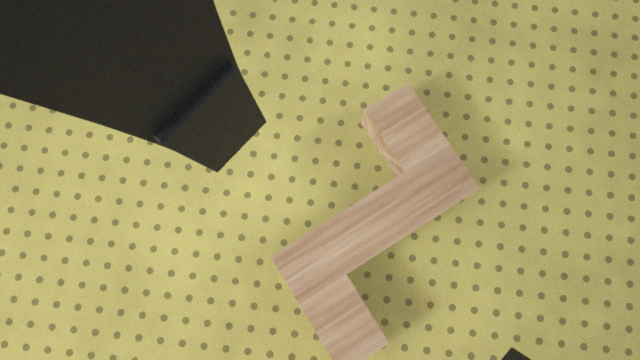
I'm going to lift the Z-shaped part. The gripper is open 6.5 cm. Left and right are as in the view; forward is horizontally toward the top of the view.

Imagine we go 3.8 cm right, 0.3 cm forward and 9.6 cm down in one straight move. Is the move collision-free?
Yes.
